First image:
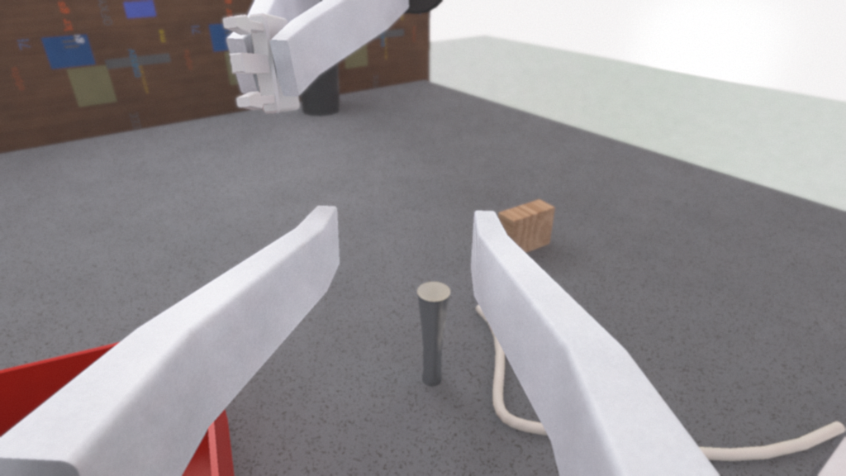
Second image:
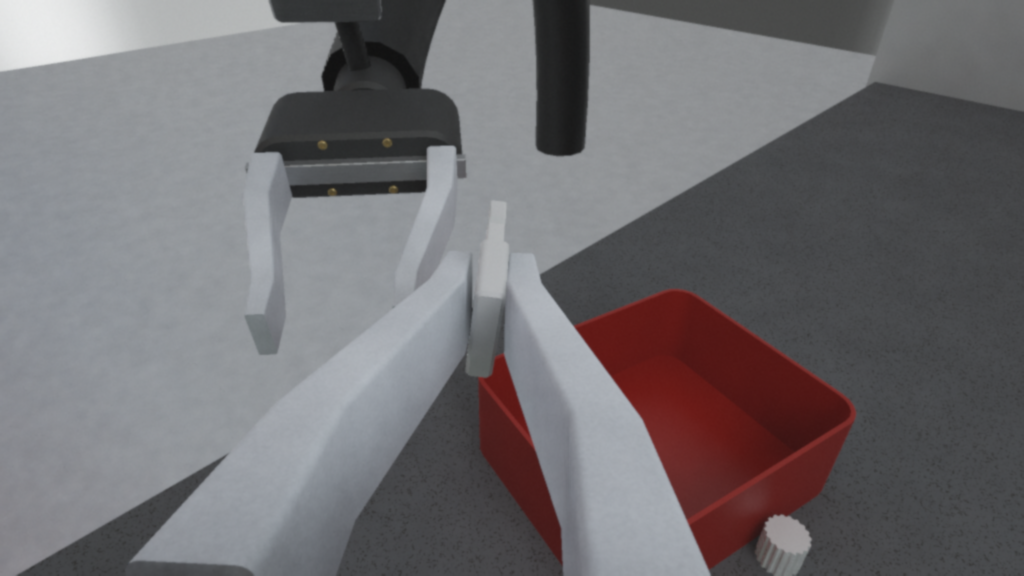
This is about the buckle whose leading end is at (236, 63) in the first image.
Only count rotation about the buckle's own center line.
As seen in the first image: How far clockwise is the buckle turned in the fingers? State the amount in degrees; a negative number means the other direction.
-7
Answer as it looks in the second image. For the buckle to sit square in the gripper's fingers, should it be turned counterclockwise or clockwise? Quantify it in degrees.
counterclockwise, 7 degrees
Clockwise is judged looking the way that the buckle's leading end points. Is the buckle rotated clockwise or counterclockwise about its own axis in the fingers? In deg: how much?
clockwise, 7 degrees
